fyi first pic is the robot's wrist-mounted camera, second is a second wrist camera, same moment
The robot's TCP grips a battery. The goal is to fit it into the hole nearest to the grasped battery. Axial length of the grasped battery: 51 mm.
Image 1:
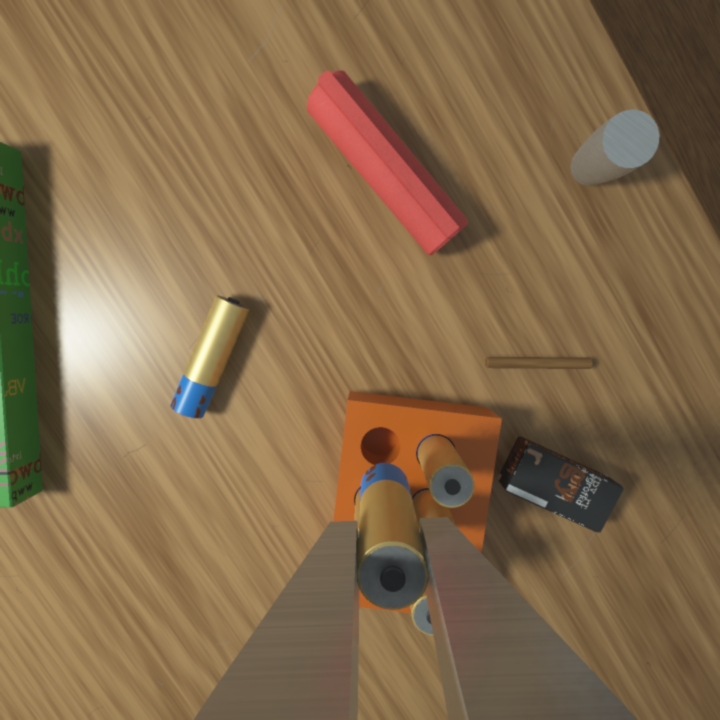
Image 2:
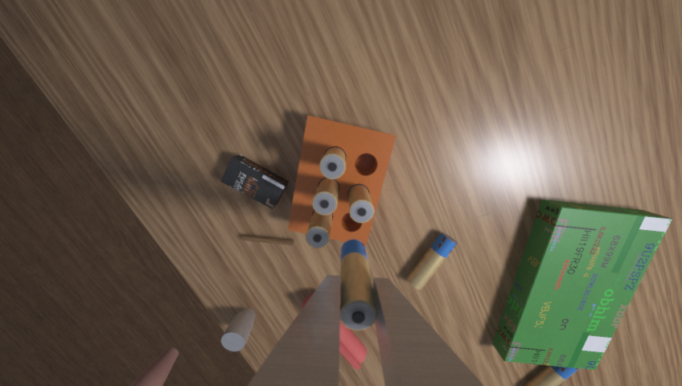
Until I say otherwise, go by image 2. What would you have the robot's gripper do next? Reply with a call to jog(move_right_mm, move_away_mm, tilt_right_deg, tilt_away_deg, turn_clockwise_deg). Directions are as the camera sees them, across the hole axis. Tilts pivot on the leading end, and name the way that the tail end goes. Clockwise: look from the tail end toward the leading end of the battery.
jog(0.1, 0.1, 0, 0, 0)

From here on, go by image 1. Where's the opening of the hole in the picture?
(380, 446)

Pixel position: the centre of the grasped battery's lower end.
(384, 485)

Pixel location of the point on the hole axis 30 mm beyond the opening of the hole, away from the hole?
(382, 472)

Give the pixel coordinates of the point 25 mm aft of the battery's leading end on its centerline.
(387, 521)

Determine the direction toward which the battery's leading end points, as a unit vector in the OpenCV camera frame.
[0.02, -0.10, 1.00]

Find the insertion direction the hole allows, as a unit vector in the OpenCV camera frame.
[0.02, -0.10, 1.00]

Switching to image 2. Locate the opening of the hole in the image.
(351, 222)

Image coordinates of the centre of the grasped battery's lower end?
(353, 250)

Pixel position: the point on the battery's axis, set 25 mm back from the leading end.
(355, 276)

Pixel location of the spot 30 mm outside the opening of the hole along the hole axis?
(352, 241)

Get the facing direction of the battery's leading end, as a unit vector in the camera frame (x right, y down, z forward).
[0.01, -0.28, 0.96]

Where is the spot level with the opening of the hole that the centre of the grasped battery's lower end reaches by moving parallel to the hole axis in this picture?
(351, 222)

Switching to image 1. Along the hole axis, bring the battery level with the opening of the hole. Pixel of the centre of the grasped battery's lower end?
(380, 446)
